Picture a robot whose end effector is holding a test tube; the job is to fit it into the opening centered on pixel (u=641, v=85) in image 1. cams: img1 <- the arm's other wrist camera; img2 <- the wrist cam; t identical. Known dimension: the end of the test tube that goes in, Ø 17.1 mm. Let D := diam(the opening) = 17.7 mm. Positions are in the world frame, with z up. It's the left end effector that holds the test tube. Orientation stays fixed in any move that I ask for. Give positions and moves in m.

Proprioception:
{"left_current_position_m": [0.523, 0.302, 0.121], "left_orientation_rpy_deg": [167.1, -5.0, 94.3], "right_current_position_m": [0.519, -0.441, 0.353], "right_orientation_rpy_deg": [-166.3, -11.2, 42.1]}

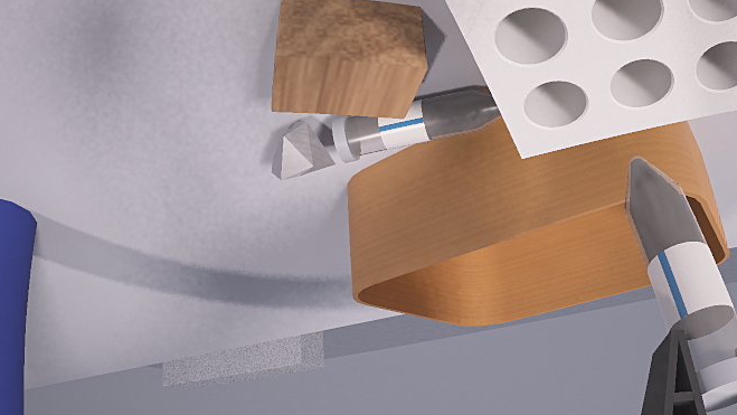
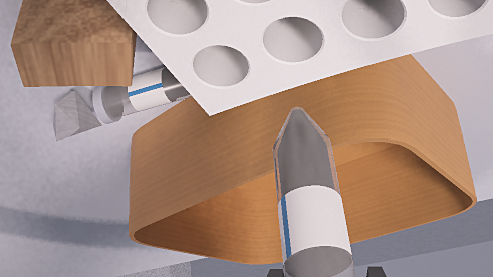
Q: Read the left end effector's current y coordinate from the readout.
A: 0.302 m

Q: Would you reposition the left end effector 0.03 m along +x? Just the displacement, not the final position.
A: [0.030, 0.000, 0.000]

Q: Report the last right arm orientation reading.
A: [-166.3, -11.2, 42.1]
